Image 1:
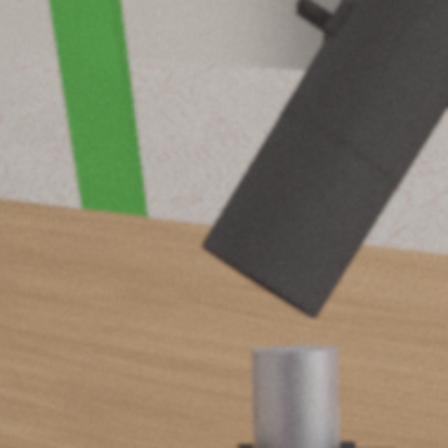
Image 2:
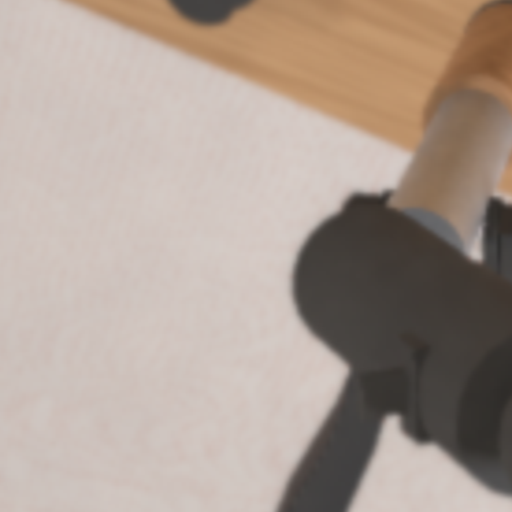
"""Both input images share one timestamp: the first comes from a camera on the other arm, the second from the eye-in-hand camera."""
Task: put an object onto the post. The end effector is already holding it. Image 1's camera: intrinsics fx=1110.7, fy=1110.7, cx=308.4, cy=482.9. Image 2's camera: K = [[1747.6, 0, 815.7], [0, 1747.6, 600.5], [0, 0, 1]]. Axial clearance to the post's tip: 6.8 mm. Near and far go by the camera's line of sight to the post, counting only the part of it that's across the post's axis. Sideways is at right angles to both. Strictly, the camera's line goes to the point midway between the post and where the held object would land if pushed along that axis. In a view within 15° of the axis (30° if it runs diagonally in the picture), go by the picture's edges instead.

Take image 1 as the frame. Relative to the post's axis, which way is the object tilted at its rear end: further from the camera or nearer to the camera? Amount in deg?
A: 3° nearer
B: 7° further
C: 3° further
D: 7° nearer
C

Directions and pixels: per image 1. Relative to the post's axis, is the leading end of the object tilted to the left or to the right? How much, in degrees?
33° left
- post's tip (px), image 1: (294, 348)
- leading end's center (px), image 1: (257, 283)
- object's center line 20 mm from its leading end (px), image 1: (361, 116)
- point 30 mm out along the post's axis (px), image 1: (287, 48)
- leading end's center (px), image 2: (365, 278)
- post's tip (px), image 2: (417, 254)
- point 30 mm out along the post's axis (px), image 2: (355, 388)
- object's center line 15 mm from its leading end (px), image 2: (433, 331)
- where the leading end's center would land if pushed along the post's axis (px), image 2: (378, 251)
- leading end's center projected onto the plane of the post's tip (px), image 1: (259, 349)
